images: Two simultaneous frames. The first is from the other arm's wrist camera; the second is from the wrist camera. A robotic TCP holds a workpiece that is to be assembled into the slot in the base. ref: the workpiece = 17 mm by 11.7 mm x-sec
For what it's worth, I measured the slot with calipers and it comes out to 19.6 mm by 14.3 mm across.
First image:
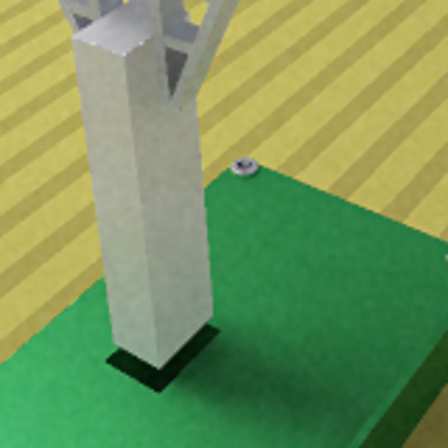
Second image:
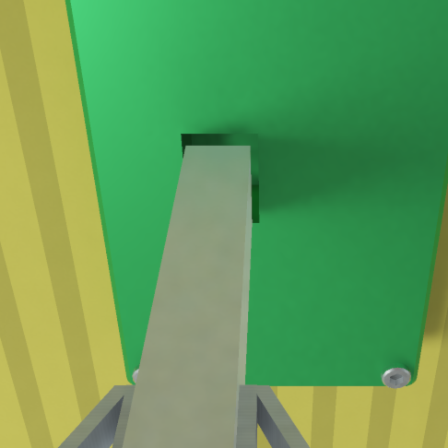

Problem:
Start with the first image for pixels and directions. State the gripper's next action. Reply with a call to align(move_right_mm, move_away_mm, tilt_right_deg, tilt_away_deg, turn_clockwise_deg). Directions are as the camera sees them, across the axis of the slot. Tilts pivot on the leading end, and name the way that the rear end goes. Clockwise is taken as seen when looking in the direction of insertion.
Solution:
align(-0.6, -0.6, 0, 0, 0)
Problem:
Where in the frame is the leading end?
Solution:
[164, 329]
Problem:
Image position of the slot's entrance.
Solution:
[163, 345]
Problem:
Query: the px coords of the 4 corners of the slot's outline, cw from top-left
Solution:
[104, 361], [167, 301], [221, 330], [159, 394]
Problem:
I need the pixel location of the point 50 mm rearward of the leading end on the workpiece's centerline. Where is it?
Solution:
[142, 123]
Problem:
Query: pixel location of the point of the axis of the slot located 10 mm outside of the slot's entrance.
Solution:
[159, 309]
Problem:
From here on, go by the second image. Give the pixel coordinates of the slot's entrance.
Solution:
[221, 180]
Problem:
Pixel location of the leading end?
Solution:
[220, 186]
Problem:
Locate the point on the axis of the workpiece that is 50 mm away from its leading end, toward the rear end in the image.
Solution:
[198, 372]
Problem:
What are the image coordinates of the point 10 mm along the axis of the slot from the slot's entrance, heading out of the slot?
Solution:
[218, 207]
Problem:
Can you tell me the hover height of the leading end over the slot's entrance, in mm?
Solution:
3.7 mm
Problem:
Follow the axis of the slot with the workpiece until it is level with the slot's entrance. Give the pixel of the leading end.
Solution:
[221, 176]
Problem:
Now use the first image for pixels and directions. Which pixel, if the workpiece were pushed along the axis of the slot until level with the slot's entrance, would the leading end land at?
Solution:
[165, 343]
